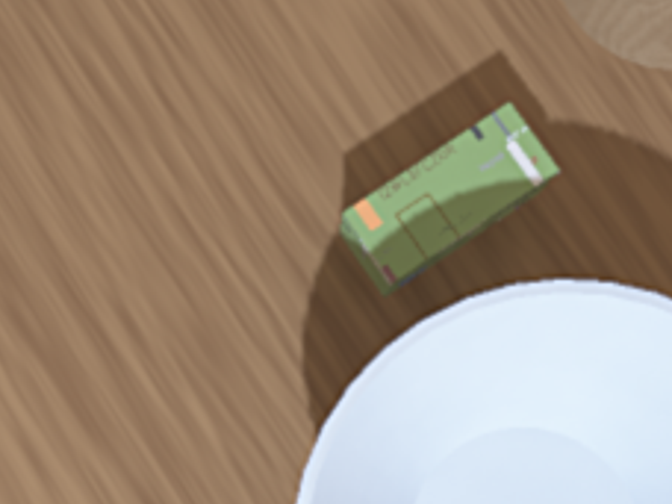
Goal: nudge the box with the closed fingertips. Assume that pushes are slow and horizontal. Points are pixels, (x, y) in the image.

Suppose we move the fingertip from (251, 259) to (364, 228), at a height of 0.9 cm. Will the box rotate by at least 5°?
No.
